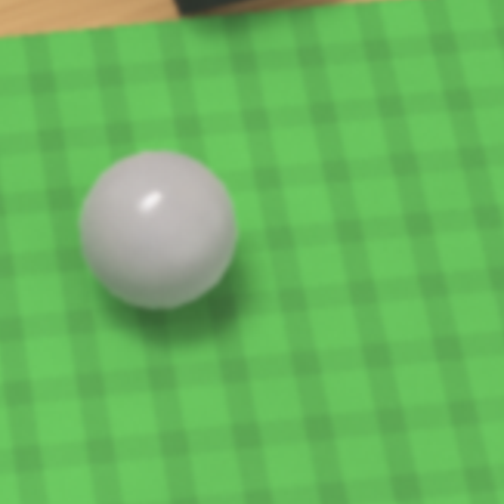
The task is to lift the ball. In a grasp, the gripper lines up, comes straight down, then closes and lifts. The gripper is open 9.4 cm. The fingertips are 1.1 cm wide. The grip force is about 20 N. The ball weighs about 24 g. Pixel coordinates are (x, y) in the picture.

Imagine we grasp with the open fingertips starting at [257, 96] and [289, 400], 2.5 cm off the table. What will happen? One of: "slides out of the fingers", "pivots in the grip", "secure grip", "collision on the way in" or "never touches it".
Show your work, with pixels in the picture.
Way in: clear.
Between the pads: nothing. They close 0.4 cm to the side of it.
Answer: never touches it
